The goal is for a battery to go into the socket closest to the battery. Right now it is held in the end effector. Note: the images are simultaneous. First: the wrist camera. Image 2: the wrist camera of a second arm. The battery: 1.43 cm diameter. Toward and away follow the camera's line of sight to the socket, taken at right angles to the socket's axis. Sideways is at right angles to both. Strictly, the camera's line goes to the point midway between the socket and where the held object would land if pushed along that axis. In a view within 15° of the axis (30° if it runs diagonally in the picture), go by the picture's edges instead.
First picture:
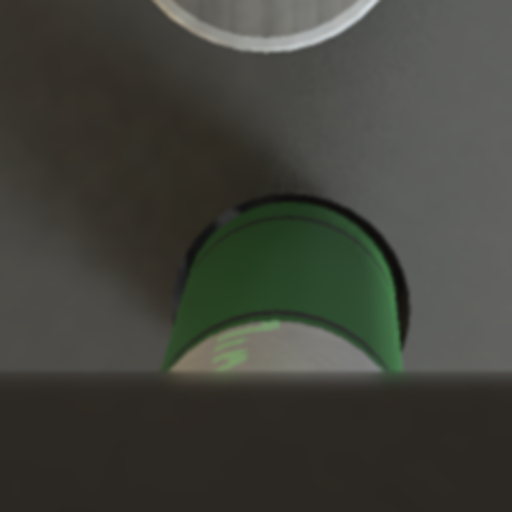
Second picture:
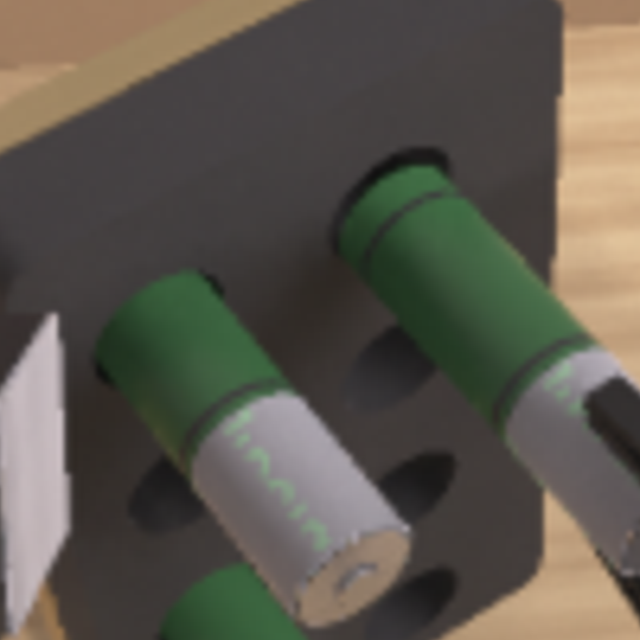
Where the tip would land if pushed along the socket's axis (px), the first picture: (290, 299)
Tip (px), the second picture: (391, 215)
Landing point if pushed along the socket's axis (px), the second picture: (385, 208)
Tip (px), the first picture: (289, 304)
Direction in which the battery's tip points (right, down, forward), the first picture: [0.00, -0.23, 0.97]
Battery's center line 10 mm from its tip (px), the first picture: (286, 344)
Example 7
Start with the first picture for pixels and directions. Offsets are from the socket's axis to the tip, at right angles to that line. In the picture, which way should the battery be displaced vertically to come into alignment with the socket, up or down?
Down
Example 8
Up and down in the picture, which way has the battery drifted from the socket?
Up
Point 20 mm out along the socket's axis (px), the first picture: (280, 397)
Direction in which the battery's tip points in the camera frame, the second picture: [-0.58, -0.63, 0.51]
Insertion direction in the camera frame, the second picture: [-0.58, -0.63, 0.51]
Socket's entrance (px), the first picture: (290, 310)
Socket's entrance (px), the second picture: (391, 205)
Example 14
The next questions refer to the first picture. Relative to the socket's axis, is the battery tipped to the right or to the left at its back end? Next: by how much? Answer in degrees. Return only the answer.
0 deg
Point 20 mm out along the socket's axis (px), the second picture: (497, 323)
